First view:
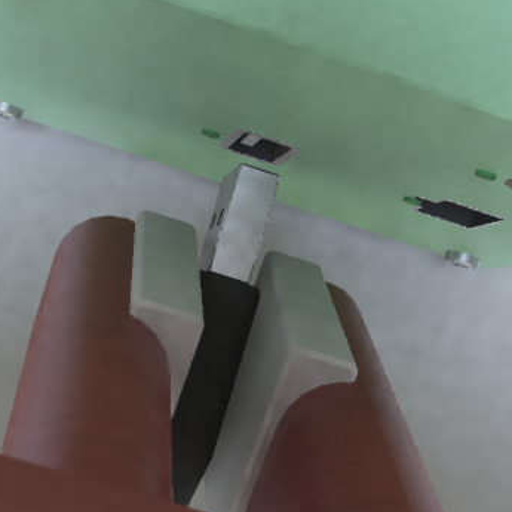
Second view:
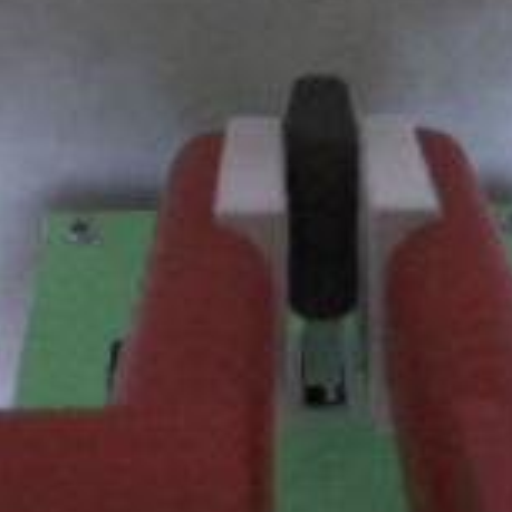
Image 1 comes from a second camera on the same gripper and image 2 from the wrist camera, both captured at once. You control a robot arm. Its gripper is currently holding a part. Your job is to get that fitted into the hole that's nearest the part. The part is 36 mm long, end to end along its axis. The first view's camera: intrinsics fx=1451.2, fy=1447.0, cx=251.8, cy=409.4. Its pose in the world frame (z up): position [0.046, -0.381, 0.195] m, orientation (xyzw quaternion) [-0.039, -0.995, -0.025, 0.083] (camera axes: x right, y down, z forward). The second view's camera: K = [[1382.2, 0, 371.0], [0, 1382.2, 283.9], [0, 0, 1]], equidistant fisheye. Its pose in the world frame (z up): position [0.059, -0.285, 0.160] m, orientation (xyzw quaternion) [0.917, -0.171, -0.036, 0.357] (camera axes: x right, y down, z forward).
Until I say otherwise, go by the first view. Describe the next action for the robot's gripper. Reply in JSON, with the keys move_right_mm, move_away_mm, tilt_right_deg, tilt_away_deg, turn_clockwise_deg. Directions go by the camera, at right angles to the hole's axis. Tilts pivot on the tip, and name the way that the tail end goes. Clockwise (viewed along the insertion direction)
{"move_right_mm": -0.1, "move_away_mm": -0.1, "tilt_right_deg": 0, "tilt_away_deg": 0, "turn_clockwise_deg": 0}
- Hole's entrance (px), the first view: (258, 148)
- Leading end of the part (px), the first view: (251, 175)
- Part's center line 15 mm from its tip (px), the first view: (212, 307)
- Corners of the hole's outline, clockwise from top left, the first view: (226, 148), (245, 131), (293, 147), (271, 163)
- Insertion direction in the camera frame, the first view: [0.29, -0.96, 0.01]
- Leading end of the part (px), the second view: (321, 350)
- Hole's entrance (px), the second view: (322, 368)
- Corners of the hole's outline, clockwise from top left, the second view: (300, 333), (342, 332), (346, 405), (302, 406)
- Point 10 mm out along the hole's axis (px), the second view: (322, 309)
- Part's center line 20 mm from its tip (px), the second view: (321, 225)
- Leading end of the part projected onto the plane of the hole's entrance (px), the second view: (321, 368)
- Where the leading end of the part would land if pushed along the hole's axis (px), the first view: (259, 148)

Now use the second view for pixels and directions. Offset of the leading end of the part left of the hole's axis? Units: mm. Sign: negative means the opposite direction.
0
